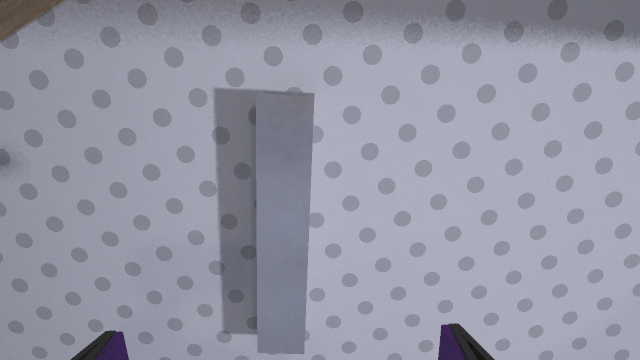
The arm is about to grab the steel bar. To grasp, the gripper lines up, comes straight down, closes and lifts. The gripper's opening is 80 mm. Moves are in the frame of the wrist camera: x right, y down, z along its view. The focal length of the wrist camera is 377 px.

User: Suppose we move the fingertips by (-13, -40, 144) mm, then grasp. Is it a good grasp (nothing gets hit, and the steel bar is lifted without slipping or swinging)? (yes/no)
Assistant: no
